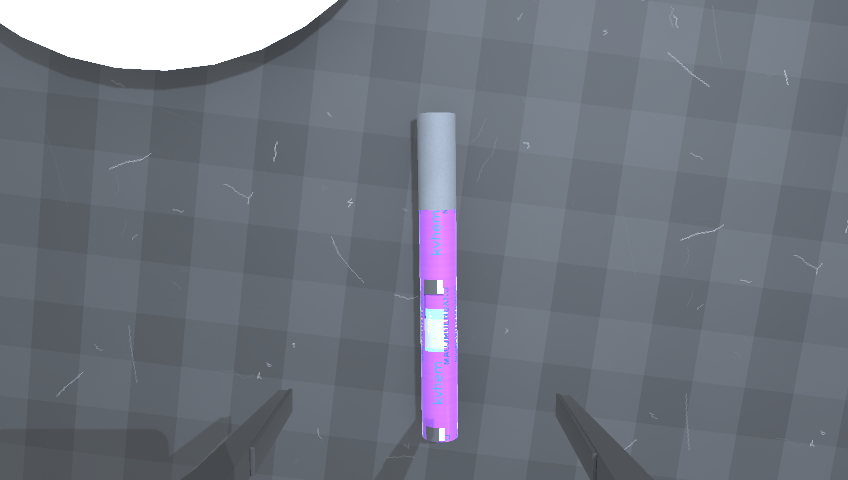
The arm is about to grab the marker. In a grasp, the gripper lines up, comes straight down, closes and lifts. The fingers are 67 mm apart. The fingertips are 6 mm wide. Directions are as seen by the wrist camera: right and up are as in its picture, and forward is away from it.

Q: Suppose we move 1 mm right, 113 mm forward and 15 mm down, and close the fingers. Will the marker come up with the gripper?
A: Yes

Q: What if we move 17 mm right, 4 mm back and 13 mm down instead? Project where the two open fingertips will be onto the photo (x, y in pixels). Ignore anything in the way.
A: (356, 454) and (626, 459)

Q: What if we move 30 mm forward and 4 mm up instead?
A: (313, 360) and (534, 364)

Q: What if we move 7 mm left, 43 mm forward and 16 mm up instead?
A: (299, 316) and (505, 320)
